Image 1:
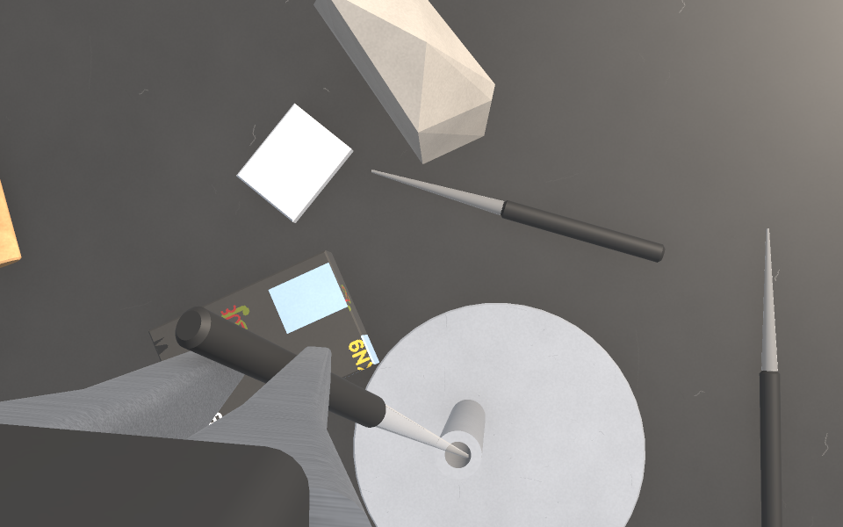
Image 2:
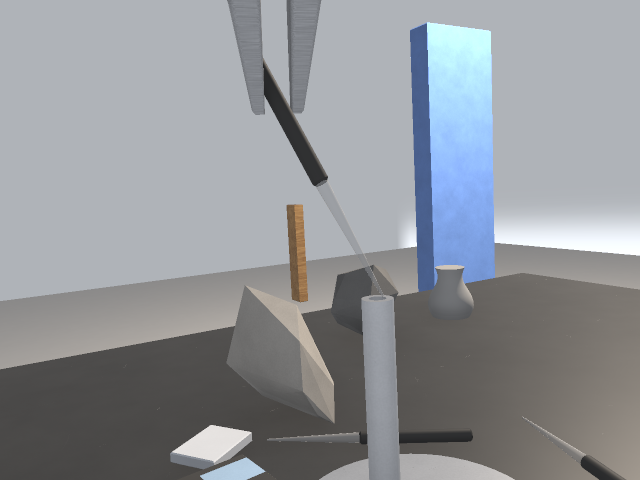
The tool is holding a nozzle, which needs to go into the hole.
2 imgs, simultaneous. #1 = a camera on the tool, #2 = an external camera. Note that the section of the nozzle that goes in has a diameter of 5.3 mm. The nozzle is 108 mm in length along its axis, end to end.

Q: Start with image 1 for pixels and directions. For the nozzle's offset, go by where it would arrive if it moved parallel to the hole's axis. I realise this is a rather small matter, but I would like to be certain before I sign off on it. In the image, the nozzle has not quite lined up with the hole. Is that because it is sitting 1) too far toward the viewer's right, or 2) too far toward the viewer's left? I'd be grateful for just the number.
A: 1
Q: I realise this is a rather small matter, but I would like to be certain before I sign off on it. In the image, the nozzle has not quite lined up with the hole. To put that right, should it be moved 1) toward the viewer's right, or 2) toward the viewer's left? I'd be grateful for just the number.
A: 2
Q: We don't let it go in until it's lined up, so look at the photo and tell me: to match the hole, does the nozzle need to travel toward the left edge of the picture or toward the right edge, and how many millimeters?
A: Toward the left edge, 2.2 mm
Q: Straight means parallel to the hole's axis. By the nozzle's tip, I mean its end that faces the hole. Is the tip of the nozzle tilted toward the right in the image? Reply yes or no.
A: yes
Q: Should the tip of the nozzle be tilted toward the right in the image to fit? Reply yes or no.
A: no
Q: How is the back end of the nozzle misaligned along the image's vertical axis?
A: Tilted up
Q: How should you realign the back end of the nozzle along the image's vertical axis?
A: Tilt it down
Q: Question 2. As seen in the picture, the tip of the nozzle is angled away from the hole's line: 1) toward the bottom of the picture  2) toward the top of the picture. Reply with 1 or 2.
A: 1
